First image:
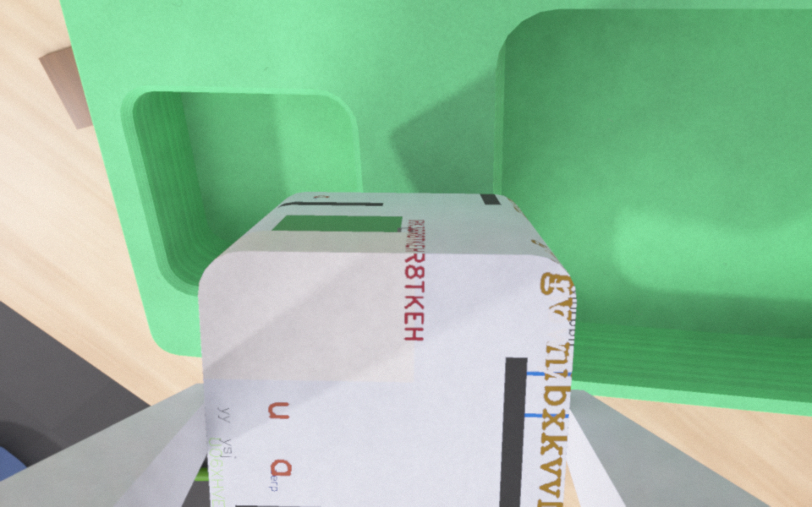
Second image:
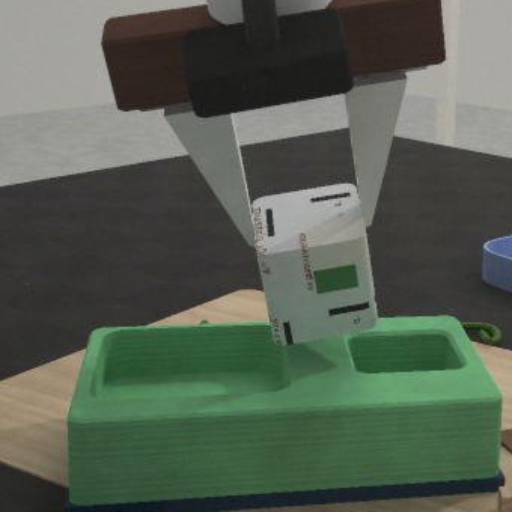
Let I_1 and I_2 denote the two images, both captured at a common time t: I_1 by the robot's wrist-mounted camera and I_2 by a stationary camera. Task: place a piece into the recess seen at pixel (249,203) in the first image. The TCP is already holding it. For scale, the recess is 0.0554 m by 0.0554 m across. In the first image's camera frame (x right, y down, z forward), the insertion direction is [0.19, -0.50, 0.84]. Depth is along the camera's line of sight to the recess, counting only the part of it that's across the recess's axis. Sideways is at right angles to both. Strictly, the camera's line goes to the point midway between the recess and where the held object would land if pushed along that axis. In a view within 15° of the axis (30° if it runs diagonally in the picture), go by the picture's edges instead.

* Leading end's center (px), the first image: (398, 312)
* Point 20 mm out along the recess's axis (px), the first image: (215, 242)
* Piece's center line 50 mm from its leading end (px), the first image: (388, 410)
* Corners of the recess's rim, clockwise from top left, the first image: (121, 93), (347, 98), (364, 303), (169, 288)
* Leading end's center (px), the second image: (322, 306)
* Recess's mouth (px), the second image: (404, 350)
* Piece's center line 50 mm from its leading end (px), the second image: (309, 227)
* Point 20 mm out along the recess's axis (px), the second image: (405, 313)
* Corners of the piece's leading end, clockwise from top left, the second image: (268, 285), (367, 268), (380, 327), (274, 347)
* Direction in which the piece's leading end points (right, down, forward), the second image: [0.06, 0.87, 0.50]
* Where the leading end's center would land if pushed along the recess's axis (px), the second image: (321, 343)
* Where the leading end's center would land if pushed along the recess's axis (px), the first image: (415, 264)
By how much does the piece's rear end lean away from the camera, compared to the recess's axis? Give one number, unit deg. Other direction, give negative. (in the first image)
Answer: -20
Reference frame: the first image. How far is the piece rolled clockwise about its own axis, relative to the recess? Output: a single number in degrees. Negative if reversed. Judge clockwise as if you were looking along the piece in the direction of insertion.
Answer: 1
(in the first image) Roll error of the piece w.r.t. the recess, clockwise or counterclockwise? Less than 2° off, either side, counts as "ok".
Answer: ok
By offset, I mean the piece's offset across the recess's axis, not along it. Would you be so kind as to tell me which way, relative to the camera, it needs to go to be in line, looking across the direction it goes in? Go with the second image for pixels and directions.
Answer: Toward the camera
